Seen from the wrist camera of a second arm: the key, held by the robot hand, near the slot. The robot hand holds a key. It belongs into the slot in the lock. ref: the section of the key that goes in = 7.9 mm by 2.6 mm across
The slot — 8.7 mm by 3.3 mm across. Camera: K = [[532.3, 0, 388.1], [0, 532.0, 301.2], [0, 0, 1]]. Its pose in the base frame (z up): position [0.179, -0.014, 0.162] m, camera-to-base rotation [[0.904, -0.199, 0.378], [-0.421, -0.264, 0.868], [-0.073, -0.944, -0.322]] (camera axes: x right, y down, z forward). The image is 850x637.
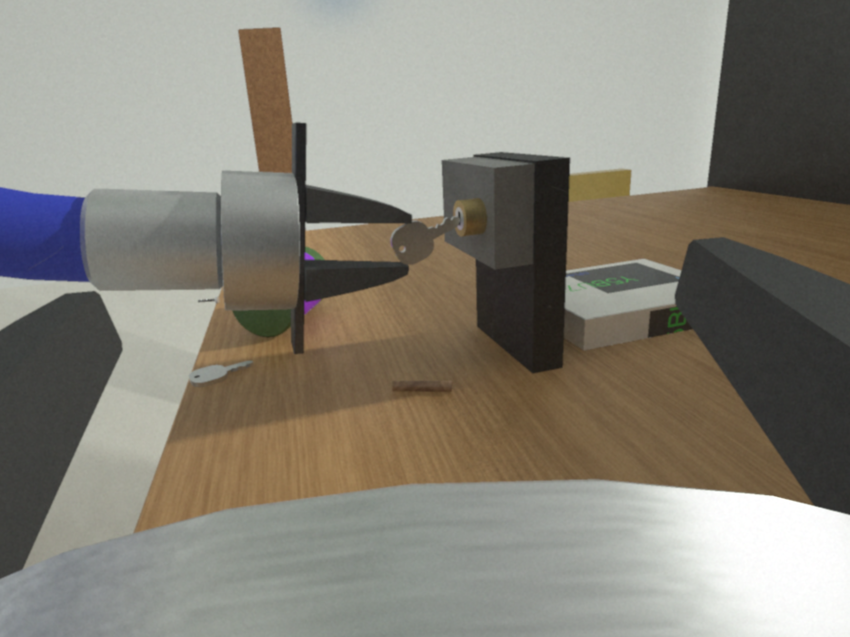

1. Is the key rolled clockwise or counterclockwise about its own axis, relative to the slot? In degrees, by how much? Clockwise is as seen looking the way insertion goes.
Unclear from this view: somewhere between 16 degrees clockwise and 20 degrees counterclockwise. I'd look again from closer, or from another side.
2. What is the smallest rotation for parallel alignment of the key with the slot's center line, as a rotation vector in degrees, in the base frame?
[4, 21, 2]
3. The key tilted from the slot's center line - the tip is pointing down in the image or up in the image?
up
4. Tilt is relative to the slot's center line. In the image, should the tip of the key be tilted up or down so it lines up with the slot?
down
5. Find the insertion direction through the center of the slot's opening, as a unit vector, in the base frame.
[0.98, -0.18, 0.00]
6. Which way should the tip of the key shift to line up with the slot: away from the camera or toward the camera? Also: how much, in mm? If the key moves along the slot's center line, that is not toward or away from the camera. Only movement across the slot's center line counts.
away, 0.7 mm
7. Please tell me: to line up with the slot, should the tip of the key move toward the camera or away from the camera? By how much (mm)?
away, 0.7 mm
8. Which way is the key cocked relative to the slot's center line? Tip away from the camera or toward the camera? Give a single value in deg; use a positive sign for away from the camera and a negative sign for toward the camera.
-6
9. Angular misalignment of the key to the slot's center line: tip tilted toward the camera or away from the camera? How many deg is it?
toward, 6 degrees
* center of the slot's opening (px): (459, 218)
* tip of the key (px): (458, 218)
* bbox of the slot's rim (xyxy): [458, 211, 460, 226]
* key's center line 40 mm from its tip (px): (401, 248)
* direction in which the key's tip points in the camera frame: [0.88, -0.47, 0.05]
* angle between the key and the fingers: 29 degrees
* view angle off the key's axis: 76 degrees
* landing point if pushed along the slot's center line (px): (459, 218)
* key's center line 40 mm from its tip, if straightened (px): (395, 225)
